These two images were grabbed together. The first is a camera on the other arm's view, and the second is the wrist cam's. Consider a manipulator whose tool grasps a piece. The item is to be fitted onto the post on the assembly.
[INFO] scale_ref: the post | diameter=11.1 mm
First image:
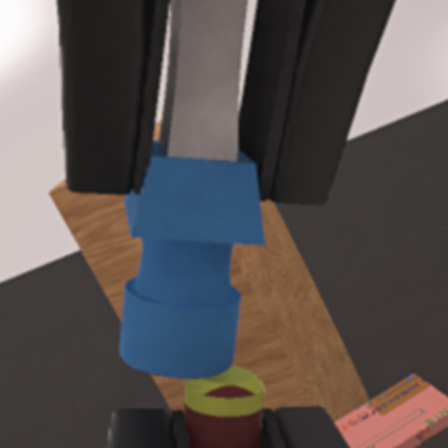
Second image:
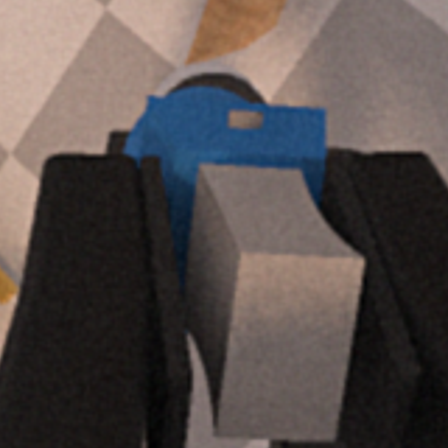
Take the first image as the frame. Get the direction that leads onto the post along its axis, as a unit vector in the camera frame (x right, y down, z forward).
[-0.01, 0.98, 0.18]

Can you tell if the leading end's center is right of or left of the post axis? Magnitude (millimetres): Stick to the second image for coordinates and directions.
left, 5.9 mm

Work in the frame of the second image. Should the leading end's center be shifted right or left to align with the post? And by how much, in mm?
right, 5.9 mm

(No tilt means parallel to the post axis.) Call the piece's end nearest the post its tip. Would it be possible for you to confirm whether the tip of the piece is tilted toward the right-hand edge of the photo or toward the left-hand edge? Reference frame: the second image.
It is tilted toward the left-hand edge.

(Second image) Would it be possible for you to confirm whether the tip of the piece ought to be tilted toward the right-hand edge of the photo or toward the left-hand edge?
It ought to be tilted toward the right-hand edge.

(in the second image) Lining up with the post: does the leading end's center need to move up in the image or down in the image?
down

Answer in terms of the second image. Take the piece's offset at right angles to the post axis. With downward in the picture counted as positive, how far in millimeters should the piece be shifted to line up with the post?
+5.7 mm

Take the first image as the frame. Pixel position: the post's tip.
(225, 374)

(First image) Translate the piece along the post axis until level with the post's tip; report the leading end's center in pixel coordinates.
(176, 362)

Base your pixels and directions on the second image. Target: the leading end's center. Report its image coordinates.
(199, 159)

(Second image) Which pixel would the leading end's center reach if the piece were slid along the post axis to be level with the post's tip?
(198, 158)

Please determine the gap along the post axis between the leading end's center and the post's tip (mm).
0.8 mm

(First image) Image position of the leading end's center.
(176, 357)

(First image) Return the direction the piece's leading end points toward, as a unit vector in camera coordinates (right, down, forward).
[-0.06, 0.97, 0.24]

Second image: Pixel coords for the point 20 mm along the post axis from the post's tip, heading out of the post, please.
(274, 253)

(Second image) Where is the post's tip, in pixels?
(251, 208)

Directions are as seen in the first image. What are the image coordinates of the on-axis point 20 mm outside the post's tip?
(231, 231)

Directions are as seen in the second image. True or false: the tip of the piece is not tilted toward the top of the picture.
False

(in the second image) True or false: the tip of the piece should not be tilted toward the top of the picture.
True

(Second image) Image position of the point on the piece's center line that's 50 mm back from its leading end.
(279, 328)
